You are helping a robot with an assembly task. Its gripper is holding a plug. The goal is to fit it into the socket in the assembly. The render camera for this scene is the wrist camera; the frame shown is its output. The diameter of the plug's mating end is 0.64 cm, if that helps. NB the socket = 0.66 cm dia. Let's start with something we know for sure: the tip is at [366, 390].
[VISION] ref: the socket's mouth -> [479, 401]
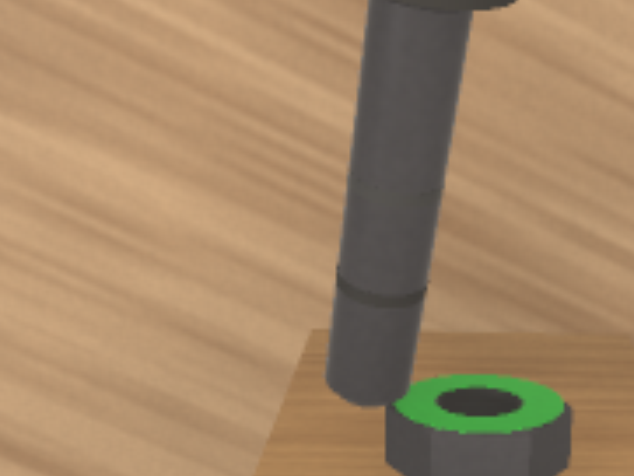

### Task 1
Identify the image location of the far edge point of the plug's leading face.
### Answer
[368, 373]
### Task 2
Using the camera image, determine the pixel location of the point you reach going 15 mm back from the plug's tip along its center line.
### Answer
[392, 206]
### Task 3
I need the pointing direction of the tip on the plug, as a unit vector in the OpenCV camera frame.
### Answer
[-0.16, 0.79, 0.59]
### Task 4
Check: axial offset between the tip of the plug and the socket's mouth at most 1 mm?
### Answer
yes
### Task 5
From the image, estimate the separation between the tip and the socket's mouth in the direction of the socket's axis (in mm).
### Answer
1
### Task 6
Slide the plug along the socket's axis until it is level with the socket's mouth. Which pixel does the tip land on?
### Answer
[366, 400]
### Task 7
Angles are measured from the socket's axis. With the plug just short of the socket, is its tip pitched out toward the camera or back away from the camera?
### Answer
Back away from the camera
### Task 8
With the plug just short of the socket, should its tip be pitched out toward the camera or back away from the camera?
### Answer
Out toward the camera
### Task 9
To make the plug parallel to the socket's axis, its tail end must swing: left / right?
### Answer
left
